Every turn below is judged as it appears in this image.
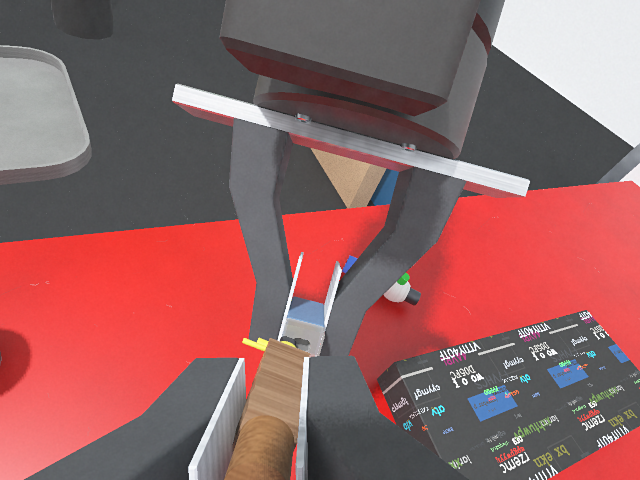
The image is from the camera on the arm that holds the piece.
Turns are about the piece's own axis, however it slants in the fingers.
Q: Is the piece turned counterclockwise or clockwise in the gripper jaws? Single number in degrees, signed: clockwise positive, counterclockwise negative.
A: 23
